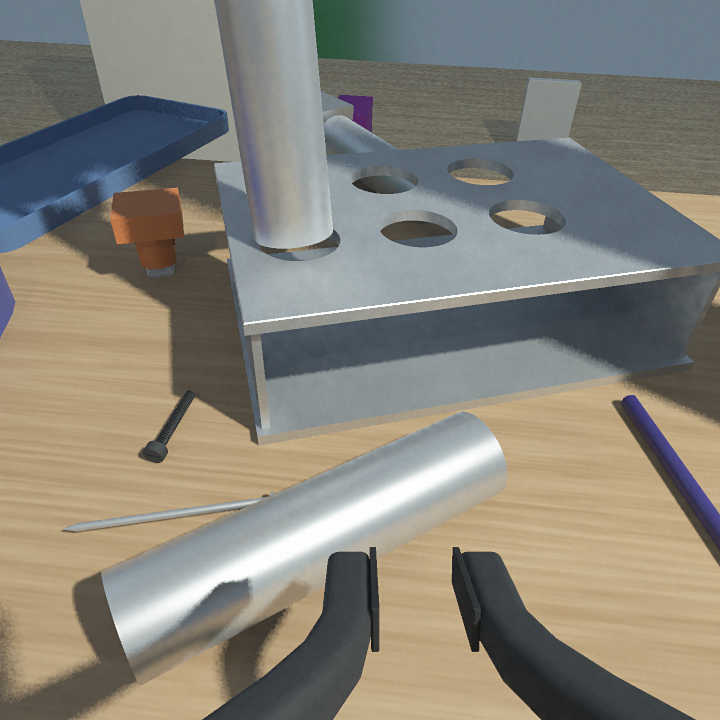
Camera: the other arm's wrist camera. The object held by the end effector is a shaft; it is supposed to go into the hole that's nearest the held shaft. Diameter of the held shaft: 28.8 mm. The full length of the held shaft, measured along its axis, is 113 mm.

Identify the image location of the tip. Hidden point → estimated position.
(293, 233)
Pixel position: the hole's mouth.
(299, 239)
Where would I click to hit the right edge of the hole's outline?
(340, 238)
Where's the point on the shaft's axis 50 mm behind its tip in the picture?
(274, 82)
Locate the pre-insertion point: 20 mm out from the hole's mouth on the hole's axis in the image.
(296, 187)
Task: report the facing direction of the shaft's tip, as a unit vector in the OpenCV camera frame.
[0.06, 0.84, 0.55]
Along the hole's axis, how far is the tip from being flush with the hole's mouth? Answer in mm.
2.3 mm
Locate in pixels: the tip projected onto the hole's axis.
(298, 234)
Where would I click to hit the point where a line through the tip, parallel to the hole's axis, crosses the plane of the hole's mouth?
(293, 238)
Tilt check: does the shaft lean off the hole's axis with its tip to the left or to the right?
Right
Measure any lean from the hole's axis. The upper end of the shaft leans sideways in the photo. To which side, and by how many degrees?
Left, 4°
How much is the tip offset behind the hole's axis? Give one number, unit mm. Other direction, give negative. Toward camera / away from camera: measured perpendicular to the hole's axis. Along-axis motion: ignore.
1.0
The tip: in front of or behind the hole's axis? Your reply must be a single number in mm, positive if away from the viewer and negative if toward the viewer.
1.0
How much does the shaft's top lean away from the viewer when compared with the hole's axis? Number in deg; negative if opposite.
7
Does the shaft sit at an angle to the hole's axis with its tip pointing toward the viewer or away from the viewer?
Toward
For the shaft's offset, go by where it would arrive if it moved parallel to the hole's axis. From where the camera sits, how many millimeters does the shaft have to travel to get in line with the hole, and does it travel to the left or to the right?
1.9 mm, to the right
